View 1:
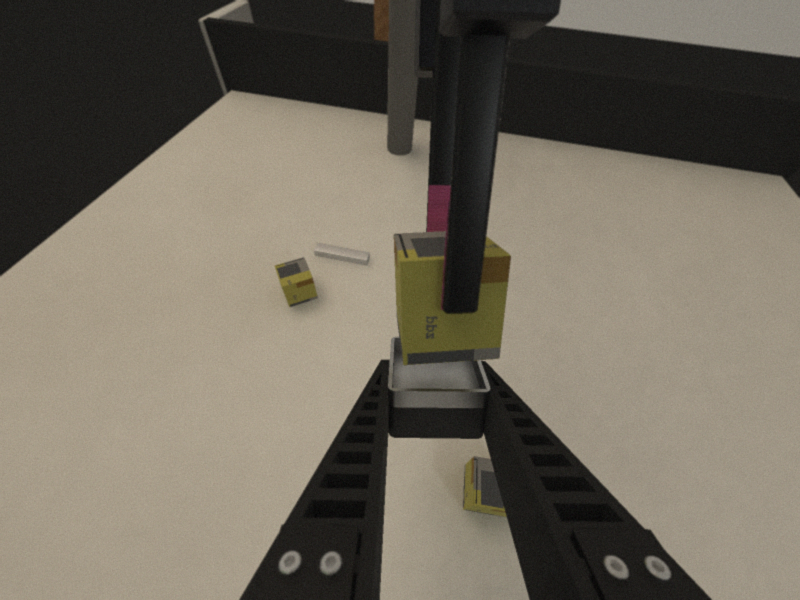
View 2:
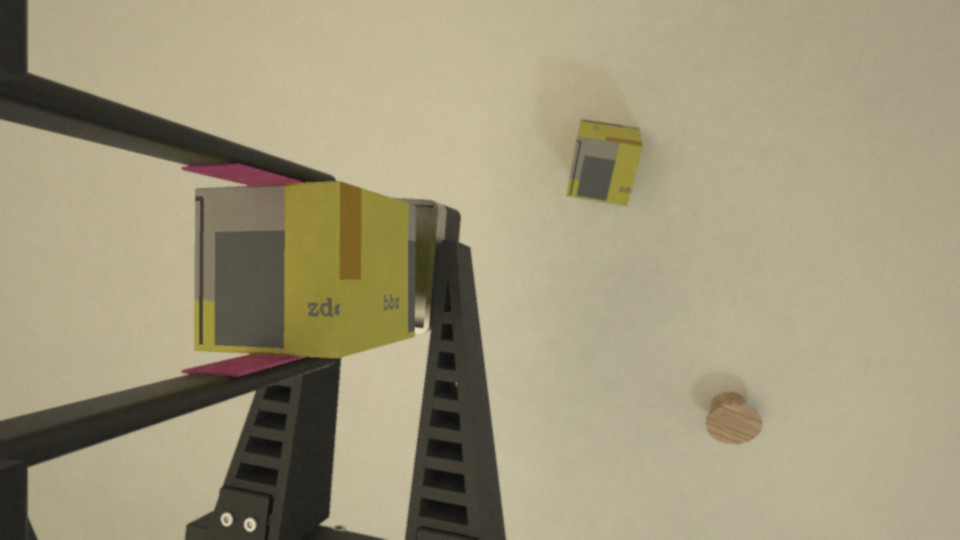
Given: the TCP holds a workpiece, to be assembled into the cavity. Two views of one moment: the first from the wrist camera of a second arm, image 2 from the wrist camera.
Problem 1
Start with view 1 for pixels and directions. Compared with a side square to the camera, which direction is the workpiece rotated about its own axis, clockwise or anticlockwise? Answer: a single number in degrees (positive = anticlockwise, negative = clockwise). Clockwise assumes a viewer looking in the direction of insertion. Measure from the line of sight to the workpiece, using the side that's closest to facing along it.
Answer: +11.7
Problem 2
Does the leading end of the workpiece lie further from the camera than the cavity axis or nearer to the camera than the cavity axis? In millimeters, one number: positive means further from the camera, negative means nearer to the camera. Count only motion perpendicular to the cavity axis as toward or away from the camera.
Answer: -2.2
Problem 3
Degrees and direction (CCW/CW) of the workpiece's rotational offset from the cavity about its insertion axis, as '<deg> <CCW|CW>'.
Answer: 4.8 CCW
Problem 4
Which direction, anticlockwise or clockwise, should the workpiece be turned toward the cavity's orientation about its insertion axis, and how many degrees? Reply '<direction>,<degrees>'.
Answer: clockwise,4.8
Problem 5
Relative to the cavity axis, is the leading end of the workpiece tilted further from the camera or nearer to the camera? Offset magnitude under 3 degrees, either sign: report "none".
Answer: none
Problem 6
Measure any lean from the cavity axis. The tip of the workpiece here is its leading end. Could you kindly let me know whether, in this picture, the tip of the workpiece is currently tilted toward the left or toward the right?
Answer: The tip is tilted toward the right.
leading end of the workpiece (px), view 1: x=442, y=337
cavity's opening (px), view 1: x=435, y=360
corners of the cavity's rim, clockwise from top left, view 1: x=394, y=338, x=469, y=338, x=486, y=389, x=392, y=388
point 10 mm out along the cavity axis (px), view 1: x=436, y=340
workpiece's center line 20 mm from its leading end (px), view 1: x=443, y=292
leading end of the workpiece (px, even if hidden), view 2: x=357, y=271
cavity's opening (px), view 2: x=371, y=262
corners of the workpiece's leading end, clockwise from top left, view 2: x=303, y=211, x=414, y=207, x=413, y=334, x=303, y=330
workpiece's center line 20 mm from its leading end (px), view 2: x=315, y=270
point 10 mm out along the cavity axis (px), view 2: x=355, y=261
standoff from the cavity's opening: 12.9 mm
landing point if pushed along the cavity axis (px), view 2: x=377, y=270
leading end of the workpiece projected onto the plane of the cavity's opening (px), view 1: x=440, y=364
